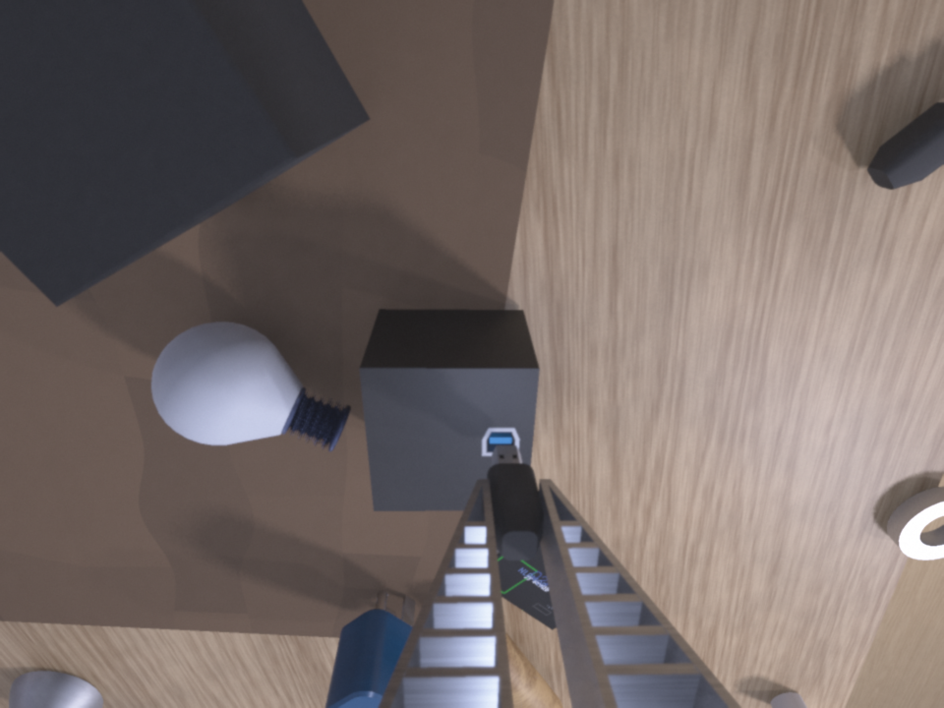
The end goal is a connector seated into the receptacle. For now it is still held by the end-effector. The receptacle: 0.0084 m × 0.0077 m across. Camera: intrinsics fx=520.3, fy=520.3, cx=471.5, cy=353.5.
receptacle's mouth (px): [500, 442]
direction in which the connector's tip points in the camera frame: [-0.03, -0.39, 0.92]
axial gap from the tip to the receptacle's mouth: 6 mm
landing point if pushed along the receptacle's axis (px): [504, 442]
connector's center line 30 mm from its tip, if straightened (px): [516, 541]

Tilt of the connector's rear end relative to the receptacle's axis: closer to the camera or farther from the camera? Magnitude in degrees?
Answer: closer, 5°

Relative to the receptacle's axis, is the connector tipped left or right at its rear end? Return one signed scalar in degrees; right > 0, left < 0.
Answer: 1

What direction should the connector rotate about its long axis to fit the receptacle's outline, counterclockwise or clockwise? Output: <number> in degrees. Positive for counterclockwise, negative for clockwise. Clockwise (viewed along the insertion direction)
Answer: 0
